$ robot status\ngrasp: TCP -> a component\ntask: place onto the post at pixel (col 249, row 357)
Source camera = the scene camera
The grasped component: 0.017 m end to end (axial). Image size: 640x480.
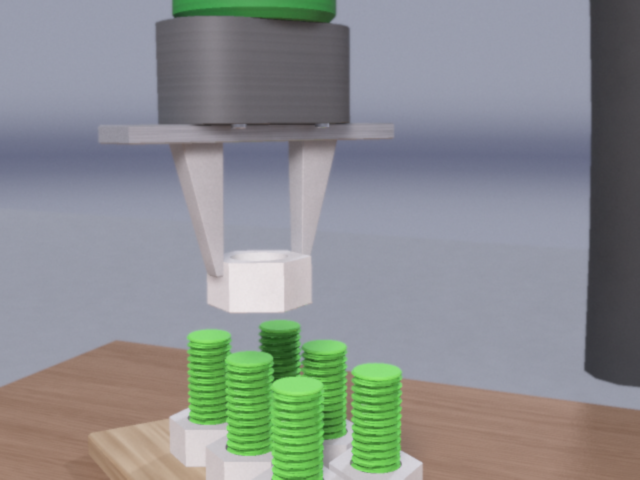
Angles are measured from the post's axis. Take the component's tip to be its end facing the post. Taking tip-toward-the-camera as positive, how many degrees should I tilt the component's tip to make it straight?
-2 degrees
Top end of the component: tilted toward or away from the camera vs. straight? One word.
away
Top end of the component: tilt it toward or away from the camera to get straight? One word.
toward
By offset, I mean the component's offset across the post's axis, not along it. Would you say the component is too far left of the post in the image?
No
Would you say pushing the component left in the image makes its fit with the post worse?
No
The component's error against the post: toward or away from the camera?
Toward
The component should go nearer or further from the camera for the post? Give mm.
Further, 41.9 mm.
